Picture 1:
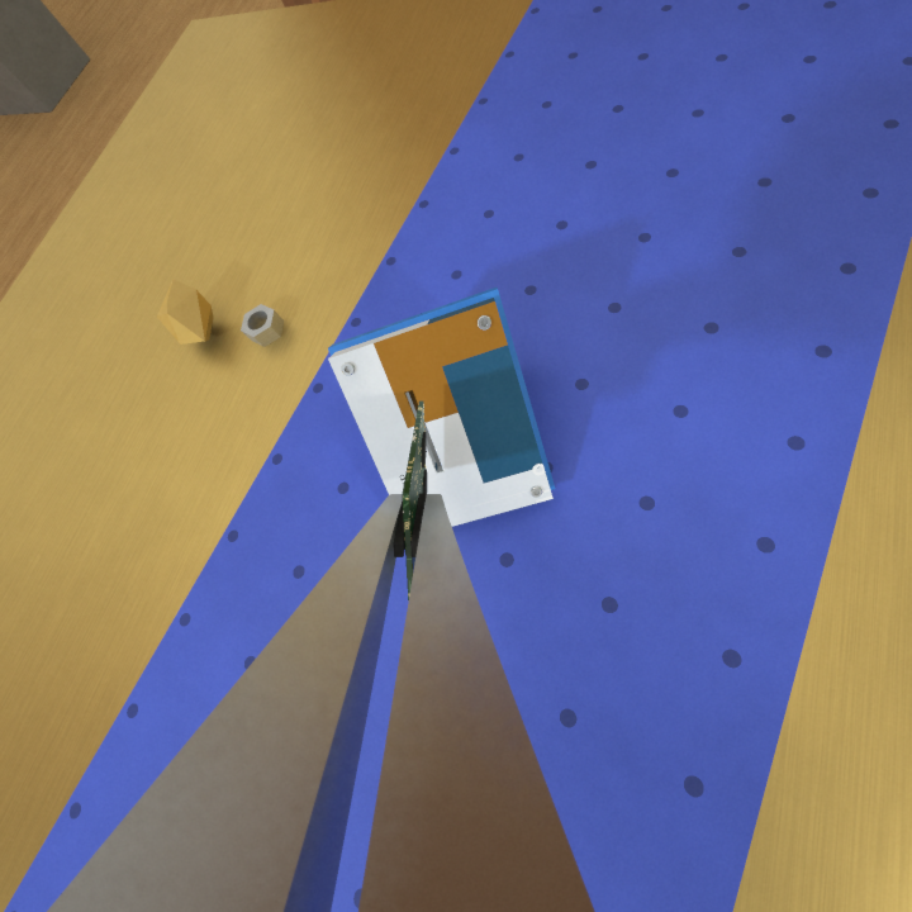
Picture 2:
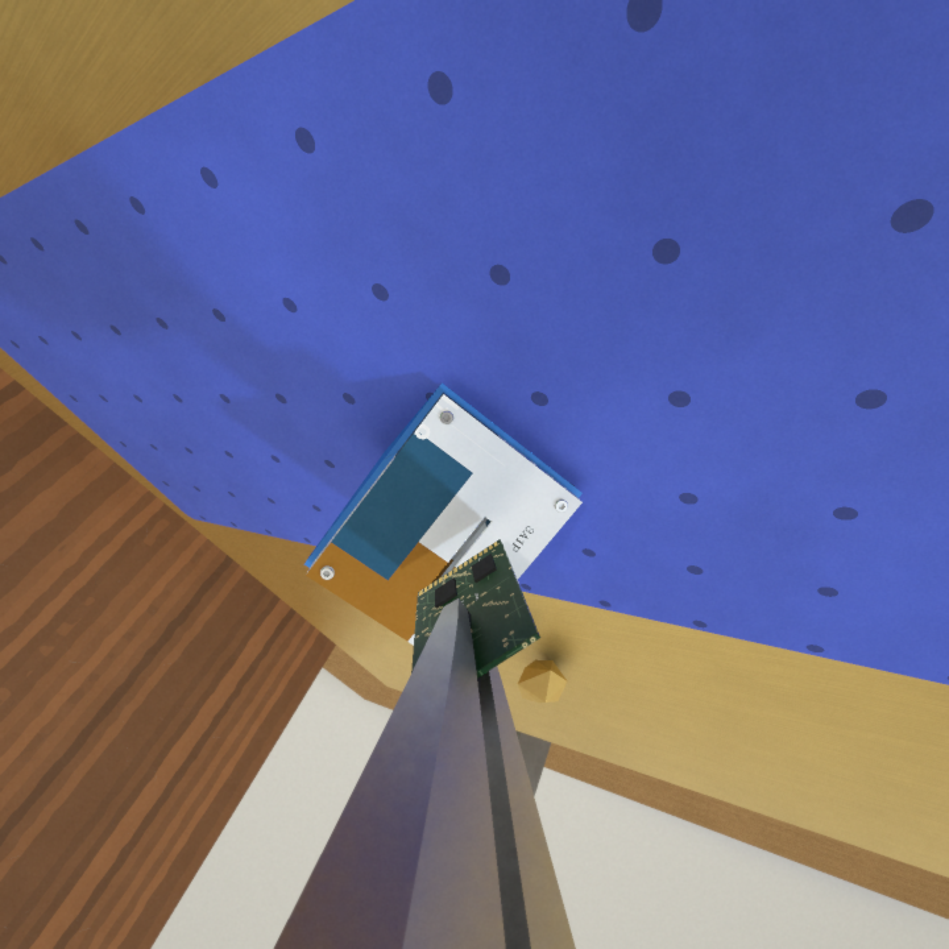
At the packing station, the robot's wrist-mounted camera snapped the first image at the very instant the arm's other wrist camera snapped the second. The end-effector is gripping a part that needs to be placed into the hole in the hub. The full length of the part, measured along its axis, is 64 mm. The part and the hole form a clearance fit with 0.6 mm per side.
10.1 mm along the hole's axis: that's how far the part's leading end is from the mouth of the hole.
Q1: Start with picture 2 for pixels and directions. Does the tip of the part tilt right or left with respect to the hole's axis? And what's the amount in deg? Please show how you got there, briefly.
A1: Tip at x=459, y=567
20 mm back along its center line: x=463, y=592
If it were straight, that would be at x=463, y=594
The difference has a component of 0.4 px right
At about 3.34 px/mm, that's 0.4 / 3.34 = 0.1 mm
Its rear end leans asin(0.1 / 20) = 0° that way
=> 0 degrees
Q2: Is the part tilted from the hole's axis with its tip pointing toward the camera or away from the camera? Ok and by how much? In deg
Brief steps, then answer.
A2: Tip at x=459, y=567
20 mm back along its center line: x=463, y=592
If it were straight, that would be at x=463, y=594
The difference has a component of 2.2 px toward the camera
At about 3.06 px/mm, that's 2.2 / 3.06 = 0.7 mm
Its rear end leans asin(0.7 / 20) = 2° that way, so its tip points away from the camera
=> away, 2 degrees
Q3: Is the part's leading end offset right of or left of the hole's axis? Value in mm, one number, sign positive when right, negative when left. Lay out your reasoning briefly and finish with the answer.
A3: Tip at x=459, y=567, hole at x=458, y=556
Gap along the axis ≈ 10.1 mm
Pushed straight in, it lands at x=458, y=556
Its miss has a component of 0.3 px right
Scale that way ≈ 2.8 px/mm
Offset = 0.3 / 2.8 = 0.1 mm
=> 0.1
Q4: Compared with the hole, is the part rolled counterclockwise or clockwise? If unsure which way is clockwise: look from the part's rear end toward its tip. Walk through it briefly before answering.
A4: Across its tip, its midline runs from x=419, y=594 to x=501, y=540
Matched to the hole, that would run from x=430, y=604 to x=490, y=529
So it's rolled about 19° clockwise
=> clockwise
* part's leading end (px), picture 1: x=423, y=444
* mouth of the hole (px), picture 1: x=425, y=433
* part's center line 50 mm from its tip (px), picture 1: x=412, y=521
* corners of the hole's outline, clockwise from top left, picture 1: x=405, y=393, x=412, y=390, x=443, y=471, x=436, y=473
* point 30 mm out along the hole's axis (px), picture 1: x=417, y=468
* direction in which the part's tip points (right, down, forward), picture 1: [-0.01, -0.44, 0.90]
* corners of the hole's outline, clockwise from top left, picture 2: x=485, y=517, x=491, y=521, x=432, y=594, x=426, y=590
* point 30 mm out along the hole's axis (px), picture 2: x=462, y=594
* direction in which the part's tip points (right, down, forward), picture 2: [-0.08, -0.19, 0.98]
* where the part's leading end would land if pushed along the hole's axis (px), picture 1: x=425, y=433
